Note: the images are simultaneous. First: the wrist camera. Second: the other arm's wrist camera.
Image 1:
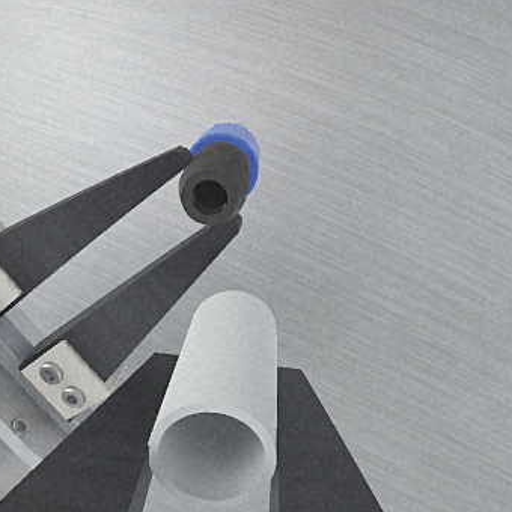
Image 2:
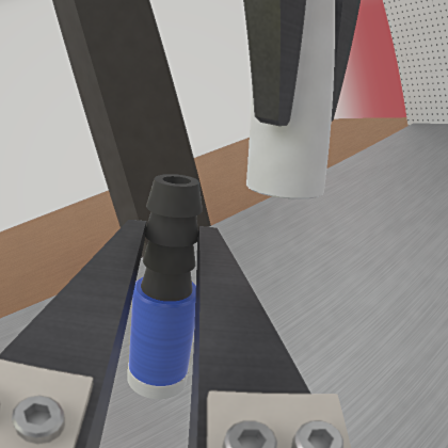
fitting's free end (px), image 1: (209,197)
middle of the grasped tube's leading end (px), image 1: (233,330)
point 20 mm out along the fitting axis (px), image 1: (195,229)
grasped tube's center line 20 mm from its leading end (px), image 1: (225,381)
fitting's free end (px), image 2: (176,180)
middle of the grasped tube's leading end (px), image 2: (285,188)
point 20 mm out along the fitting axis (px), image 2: (184,89)
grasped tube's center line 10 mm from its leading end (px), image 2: (289,138)
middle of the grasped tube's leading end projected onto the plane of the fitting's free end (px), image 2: (282,204)
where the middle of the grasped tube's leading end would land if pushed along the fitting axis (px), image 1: (234,323)
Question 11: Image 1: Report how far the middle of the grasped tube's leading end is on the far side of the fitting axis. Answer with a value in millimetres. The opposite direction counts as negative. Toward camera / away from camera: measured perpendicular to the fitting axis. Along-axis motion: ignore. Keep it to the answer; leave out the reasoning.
22.4
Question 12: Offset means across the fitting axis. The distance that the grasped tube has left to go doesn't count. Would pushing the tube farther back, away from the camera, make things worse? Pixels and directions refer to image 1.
Yes
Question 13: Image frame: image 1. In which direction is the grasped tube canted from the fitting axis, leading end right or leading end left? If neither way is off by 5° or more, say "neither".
neither
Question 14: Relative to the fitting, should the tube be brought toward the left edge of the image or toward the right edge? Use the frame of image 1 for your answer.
It should be brought toward the left edge.
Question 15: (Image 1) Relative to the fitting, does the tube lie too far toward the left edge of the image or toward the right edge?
It lies too far toward the right edge.
